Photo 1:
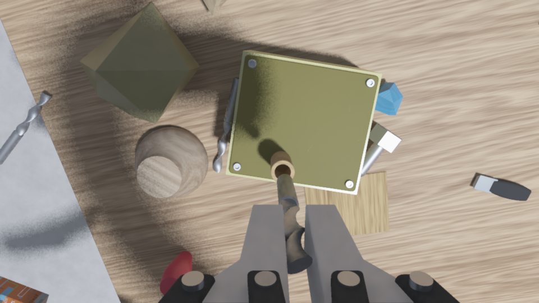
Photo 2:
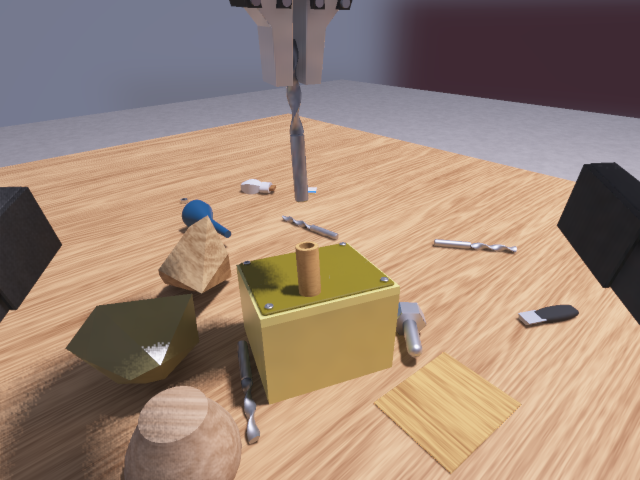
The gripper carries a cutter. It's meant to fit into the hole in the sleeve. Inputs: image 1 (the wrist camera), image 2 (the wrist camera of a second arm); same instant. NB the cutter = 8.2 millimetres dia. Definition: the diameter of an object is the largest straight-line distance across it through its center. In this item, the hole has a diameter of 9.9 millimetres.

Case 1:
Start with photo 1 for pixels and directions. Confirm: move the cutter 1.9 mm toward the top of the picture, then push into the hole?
Not yet. That move goes the wrong way. Shift the cutter 1.9 mm toward the bottom of the picture. Then push it straight in.
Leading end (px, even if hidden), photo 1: x=284, y=181
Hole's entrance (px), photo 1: x=282, y=172
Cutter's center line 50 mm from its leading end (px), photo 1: x=290, y=216
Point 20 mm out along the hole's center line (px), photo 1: x=284, y=180
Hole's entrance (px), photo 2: x=306, y=245
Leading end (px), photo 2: x=301, y=200
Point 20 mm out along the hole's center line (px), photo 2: x=304, y=214
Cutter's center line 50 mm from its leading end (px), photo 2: x=295, y=112
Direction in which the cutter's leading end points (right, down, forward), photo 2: [0.06, 0.92, 0.38]
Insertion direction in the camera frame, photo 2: [0.06, 0.92, 0.38]
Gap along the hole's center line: 28.2 mm
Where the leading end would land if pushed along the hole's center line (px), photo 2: x=305, y=244
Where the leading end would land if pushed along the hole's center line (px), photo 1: x=282, y=169
